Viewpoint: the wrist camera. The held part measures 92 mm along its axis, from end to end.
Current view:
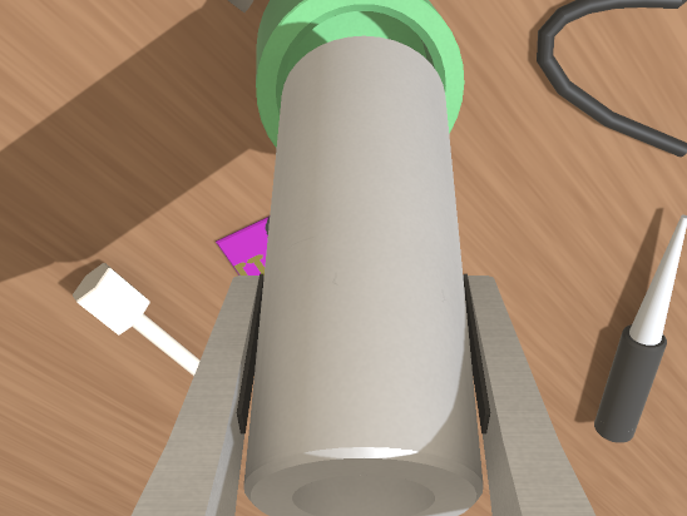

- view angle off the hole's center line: 21°
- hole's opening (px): (361, 93)
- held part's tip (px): (363, 106)
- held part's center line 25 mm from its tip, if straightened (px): (378, 152)
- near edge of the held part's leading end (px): (336, 39)
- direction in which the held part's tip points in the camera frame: [0.00, -0.83, 0.56]
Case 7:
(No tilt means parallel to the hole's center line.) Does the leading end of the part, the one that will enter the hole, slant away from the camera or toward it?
toward
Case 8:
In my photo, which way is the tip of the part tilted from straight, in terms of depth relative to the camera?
Toward the camera
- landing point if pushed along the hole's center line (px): (357, 86)
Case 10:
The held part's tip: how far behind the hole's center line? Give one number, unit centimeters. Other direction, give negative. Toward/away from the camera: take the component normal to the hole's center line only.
-0.2
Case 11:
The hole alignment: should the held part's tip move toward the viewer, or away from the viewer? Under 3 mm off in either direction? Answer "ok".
ok
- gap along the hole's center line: 1.4 cm
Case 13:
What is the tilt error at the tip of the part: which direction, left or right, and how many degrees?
Right, 12°
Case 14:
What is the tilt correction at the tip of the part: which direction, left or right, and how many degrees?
Left, 12°
